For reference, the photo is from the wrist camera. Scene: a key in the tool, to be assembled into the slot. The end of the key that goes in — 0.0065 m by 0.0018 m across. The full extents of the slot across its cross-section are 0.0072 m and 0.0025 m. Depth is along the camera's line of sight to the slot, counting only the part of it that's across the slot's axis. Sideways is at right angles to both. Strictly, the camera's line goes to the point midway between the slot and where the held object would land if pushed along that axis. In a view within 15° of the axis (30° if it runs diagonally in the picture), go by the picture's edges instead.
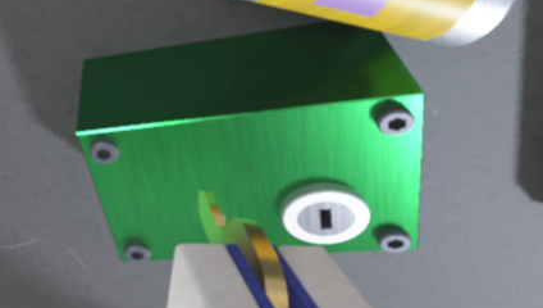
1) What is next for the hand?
Swing the key's back end 10° left and 19° away from the camera, pivoting on its leading end. Roll it 19° counterclockwise, as seen from its back end. Move the key 24 mm right and 24 mm away from the camera. Then slide it straight in.
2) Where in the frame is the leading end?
[203, 195]
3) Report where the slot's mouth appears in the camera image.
[325, 219]
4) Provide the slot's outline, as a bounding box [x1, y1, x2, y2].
[319, 208, 332, 229]
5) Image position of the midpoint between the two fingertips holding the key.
[240, 297]
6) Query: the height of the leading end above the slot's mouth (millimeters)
10 mm
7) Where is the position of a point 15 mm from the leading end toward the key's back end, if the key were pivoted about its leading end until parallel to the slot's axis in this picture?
[212, 258]
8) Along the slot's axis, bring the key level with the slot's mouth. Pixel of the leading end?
[198, 161]
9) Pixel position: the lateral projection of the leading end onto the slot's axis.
[339, 256]
